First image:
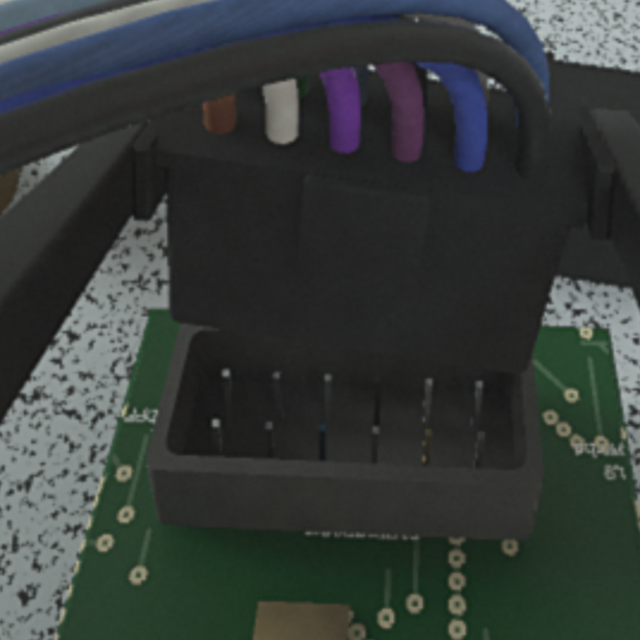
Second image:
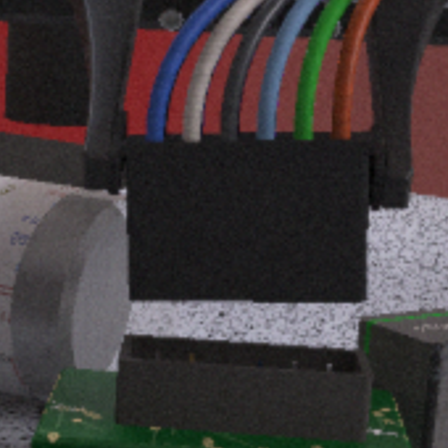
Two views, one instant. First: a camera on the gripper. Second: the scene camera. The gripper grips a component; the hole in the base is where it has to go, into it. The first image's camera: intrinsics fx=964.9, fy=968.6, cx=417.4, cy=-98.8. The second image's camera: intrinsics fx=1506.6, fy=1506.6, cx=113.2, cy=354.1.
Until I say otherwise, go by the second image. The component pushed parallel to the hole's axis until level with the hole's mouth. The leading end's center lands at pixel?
(243, 361)
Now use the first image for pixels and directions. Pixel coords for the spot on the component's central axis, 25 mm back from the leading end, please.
(377, 130)
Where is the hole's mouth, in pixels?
(350, 395)
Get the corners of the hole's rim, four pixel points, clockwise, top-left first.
(192, 328), (518, 343), (528, 470), (162, 454)
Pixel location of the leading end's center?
(356, 290)
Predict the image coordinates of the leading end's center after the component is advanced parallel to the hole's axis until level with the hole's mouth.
(355, 355)
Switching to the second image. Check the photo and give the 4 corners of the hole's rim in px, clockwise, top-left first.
(133, 336), (355, 351), (362, 374), (127, 357)
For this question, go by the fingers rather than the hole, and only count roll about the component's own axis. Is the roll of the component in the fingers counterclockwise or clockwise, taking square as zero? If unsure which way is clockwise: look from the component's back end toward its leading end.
clockwise
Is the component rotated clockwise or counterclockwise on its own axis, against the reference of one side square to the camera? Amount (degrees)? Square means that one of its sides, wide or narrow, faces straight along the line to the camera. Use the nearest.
clockwise, 3.1°
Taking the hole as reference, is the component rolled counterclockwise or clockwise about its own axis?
clockwise
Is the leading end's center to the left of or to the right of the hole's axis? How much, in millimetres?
0.0 mm
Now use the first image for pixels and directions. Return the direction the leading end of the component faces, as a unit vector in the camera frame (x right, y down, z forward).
[-0.12, 0.84, 0.53]
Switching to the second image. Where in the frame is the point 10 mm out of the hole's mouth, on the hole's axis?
(248, 298)
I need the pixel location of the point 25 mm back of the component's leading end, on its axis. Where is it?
(247, 143)
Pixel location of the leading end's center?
(248, 293)
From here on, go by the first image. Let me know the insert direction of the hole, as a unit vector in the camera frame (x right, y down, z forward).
[-0.04, 0.85, 0.52]
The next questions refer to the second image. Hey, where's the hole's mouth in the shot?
(244, 354)
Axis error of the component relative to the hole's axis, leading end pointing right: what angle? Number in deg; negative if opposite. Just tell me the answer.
4.5
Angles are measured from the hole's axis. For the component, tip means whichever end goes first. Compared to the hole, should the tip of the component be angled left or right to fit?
Left.
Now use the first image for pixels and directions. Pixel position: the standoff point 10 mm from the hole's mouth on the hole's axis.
(351, 341)
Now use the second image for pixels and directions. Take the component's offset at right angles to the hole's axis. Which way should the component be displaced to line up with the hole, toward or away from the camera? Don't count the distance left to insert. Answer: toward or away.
away
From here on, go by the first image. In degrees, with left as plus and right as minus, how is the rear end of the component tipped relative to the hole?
-4.5°
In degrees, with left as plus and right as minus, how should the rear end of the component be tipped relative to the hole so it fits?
+4.5°
